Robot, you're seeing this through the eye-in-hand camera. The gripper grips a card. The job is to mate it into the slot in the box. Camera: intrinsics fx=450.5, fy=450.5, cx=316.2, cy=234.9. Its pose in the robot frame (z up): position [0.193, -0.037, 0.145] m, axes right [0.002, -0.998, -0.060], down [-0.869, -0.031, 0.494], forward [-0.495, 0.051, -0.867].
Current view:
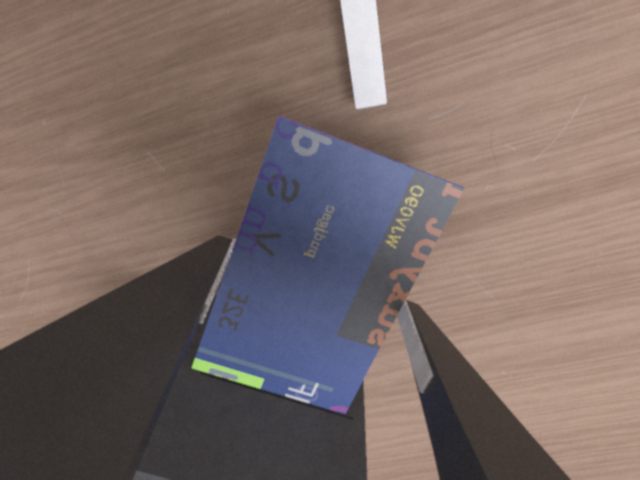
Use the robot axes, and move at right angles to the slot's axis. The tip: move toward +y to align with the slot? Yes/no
no
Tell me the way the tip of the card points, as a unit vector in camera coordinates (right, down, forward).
[-0.36, 0.86, 0.35]
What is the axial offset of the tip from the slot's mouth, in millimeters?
1.8 mm
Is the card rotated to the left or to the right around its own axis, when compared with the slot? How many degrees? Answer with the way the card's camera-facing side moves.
right, 0.7°
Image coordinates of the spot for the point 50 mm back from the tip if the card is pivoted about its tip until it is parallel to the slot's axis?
[323, 277]
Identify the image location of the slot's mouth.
[278, 395]
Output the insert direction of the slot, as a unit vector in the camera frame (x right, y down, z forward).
[-0.35, 0.80, 0.48]
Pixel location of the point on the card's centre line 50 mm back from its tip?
[325, 265]
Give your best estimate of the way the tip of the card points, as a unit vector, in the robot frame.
[-0.93, 0.35, 0.14]
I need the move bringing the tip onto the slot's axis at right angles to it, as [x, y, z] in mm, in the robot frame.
[-1.1, -3.1, -0.5]
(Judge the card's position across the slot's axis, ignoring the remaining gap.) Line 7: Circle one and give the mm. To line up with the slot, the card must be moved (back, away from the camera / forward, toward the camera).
Back, away from the camera, 1.2 mm
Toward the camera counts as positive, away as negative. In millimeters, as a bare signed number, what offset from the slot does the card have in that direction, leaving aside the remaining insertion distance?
1.2
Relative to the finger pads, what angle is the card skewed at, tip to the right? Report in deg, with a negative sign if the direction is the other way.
0.0
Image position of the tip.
[270, 391]
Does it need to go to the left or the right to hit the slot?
right
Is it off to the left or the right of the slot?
left
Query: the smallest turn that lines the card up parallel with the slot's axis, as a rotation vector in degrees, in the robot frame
[-3, -8, 0]
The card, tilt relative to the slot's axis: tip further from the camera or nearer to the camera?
nearer
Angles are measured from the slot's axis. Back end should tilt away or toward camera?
toward
